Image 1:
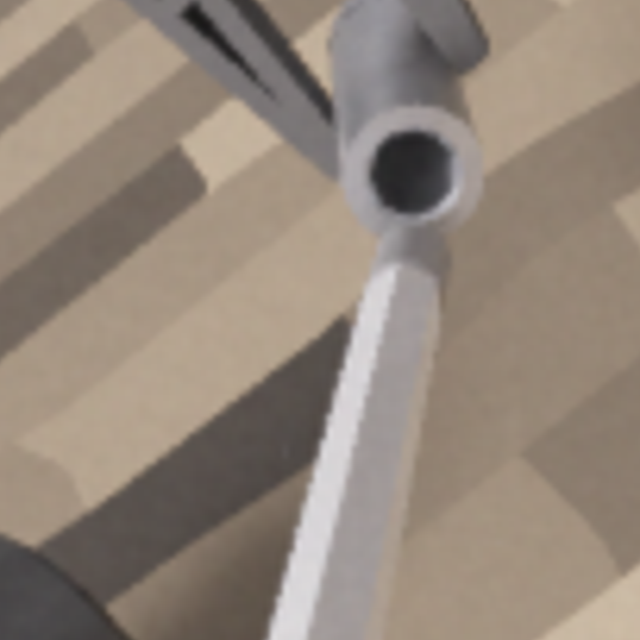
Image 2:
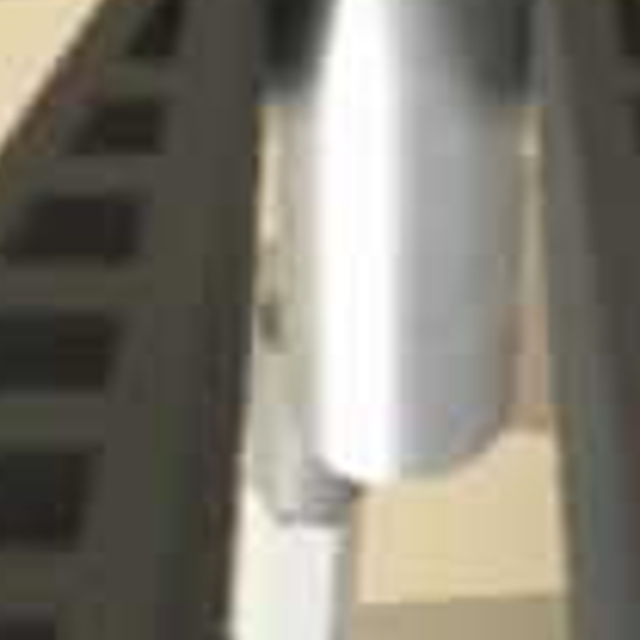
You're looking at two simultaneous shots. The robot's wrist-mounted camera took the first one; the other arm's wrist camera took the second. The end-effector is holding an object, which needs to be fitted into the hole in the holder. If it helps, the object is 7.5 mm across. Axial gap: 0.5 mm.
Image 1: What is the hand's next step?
Tilt the object's back end 7° right and 4° to the far side, pivoting on its leading end. Move the object 0.15 cm right and 0.79 cm to the near side. Then push it straight in.
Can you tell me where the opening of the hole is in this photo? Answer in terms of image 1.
(413,175)
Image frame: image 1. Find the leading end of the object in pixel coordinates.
(413,257)
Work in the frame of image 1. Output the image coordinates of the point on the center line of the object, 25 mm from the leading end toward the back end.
(395,337)
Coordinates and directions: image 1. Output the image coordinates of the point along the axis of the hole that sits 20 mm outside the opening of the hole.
(427,243)
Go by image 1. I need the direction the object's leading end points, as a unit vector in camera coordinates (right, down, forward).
[0.14, -0.47, 0.87]
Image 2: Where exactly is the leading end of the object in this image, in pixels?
(319,309)
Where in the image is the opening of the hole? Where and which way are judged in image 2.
(399,385)
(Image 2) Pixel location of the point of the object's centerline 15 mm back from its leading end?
(306,494)
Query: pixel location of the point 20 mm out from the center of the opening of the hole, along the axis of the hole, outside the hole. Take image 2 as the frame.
(399,602)
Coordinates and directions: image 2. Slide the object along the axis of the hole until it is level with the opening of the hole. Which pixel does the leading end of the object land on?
(318,303)
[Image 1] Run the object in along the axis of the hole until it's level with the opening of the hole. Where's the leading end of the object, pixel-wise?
(413,255)
